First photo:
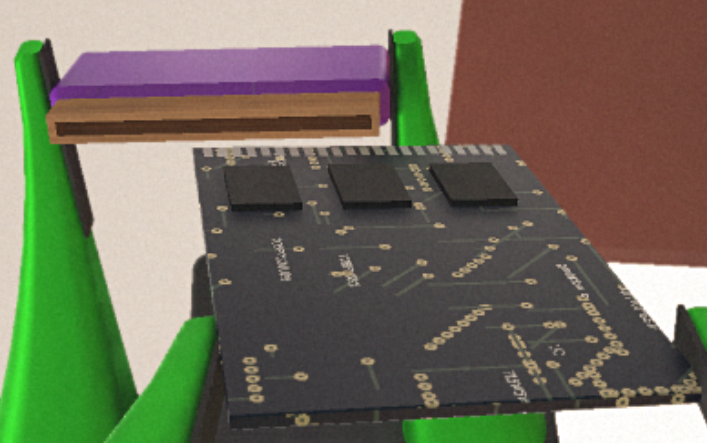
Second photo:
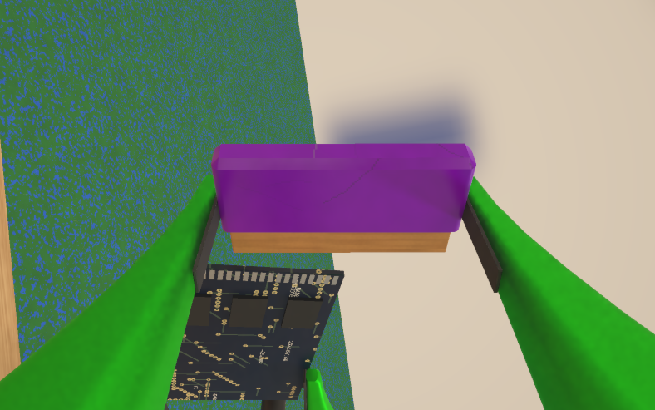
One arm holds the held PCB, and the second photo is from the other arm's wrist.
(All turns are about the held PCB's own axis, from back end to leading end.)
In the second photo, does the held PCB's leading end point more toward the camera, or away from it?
toward
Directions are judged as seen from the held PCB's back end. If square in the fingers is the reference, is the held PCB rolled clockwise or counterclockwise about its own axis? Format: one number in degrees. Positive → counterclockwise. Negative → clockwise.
-4.9
